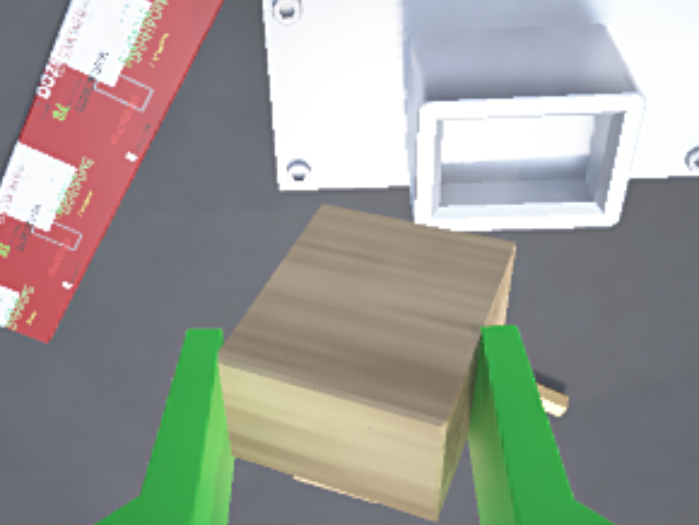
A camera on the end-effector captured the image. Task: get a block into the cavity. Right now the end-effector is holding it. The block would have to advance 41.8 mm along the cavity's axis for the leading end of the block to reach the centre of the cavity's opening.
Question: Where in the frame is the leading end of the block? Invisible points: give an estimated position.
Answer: (413,269)
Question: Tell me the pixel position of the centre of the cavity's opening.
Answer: (522,168)
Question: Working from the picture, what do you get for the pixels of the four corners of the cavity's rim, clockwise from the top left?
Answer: (444,126), (614,119), (596,207), (439,212)
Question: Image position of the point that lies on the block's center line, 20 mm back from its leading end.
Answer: (374,345)
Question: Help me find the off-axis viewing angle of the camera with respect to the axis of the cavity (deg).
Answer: 35
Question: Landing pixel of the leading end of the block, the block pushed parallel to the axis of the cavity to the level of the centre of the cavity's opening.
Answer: (400,139)
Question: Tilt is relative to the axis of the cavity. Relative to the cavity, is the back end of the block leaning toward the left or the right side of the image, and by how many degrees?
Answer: Toward the left side, 20 degrees
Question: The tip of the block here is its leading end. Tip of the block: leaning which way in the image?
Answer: Right
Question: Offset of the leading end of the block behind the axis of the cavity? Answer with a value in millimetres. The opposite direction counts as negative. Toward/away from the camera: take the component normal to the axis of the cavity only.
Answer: -14
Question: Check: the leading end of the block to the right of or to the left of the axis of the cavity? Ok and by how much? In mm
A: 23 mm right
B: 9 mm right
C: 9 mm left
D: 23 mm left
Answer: D
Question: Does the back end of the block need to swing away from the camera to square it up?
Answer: Yes
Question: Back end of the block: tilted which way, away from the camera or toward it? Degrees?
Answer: Toward the camera, 7°
